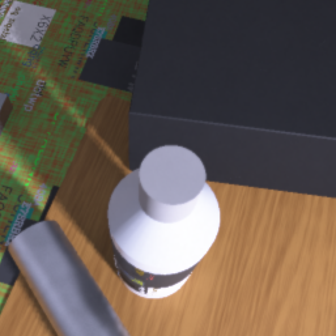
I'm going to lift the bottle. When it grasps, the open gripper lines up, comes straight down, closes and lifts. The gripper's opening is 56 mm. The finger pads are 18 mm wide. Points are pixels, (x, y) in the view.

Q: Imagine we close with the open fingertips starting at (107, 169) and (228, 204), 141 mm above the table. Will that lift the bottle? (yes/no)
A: yes
